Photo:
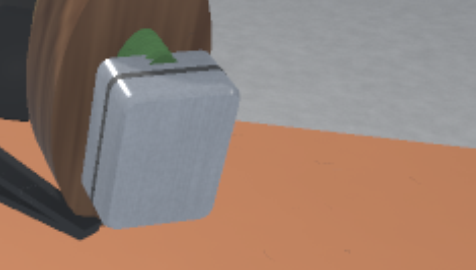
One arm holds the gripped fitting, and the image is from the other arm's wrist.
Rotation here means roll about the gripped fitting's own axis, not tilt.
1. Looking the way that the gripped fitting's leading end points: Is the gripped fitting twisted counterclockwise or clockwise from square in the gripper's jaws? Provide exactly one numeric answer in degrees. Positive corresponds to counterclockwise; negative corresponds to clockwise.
-12
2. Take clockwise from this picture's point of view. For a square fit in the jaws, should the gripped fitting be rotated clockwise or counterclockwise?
Clockwise
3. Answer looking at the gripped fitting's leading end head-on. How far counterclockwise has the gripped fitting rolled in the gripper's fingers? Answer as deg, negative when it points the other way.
12
